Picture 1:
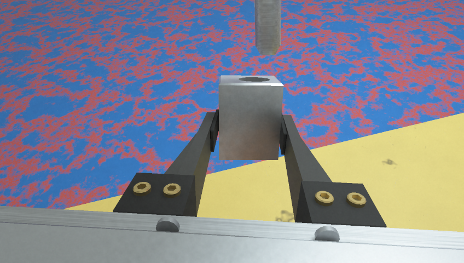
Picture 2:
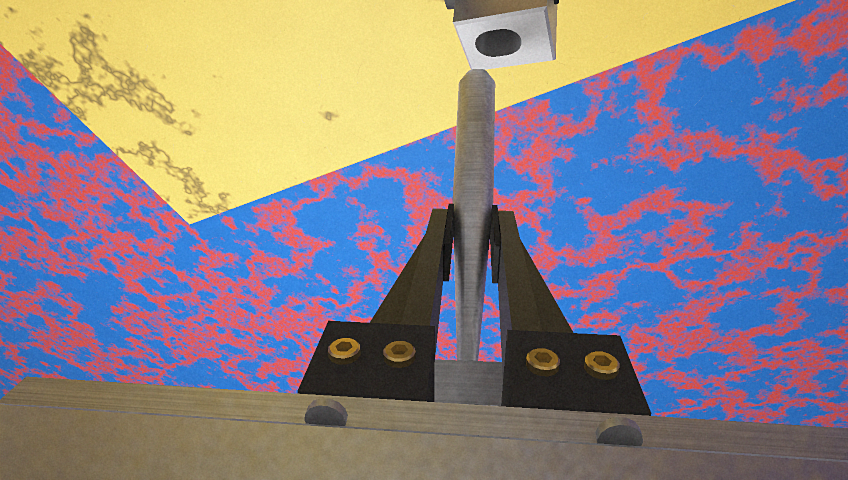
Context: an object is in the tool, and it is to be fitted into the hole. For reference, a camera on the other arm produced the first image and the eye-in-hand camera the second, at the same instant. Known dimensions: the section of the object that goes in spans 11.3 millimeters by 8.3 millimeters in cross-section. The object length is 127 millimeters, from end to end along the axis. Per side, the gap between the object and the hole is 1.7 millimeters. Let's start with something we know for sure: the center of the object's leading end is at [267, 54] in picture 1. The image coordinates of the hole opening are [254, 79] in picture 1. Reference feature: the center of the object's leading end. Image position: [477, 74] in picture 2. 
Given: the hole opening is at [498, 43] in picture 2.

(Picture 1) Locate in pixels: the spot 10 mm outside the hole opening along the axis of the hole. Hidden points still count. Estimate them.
[254, 57]
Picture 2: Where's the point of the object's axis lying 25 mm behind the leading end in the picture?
[474, 141]
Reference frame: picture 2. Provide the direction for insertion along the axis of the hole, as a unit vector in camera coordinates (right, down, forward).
[0.11, -0.93, 0.36]
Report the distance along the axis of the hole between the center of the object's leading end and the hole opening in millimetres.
11 mm
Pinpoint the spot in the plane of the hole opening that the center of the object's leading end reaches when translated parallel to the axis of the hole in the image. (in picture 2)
[479, 45]
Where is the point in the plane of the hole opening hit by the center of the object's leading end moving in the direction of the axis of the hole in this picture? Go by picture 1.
[266, 79]
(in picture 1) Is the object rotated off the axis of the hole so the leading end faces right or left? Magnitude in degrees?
3° right
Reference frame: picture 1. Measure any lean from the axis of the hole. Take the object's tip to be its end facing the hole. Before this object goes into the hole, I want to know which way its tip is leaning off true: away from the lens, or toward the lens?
Away from the lens
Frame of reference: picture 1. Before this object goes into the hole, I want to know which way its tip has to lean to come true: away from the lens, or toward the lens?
Toward the lens
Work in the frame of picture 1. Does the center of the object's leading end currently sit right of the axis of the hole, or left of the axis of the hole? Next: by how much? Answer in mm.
6 mm right
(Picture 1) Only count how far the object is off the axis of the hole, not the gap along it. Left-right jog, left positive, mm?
6 mm
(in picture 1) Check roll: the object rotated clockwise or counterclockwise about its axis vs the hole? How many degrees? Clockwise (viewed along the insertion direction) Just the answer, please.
10° clockwise
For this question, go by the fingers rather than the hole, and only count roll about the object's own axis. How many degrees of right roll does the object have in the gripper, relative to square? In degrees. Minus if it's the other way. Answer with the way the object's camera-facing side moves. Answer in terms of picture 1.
5
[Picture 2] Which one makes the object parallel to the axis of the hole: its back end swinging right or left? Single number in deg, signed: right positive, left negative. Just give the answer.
-3
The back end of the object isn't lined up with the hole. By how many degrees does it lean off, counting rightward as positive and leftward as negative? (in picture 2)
+3°
